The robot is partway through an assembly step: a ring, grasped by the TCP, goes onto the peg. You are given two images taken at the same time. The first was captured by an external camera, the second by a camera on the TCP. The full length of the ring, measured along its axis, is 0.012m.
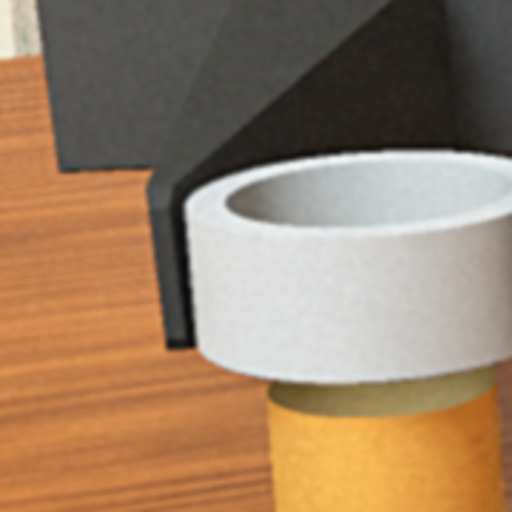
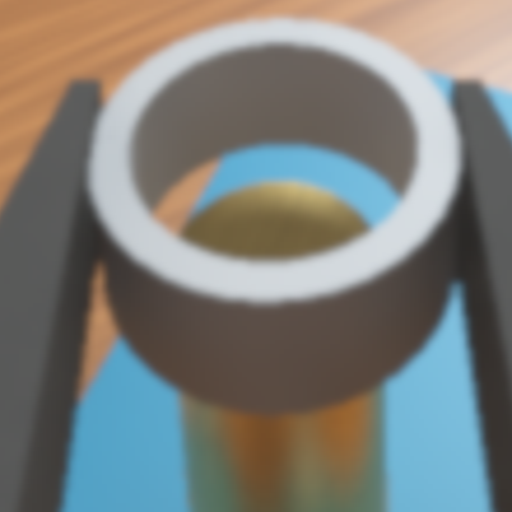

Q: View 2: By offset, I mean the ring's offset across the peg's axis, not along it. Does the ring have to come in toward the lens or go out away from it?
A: out
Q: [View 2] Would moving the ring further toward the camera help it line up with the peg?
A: No
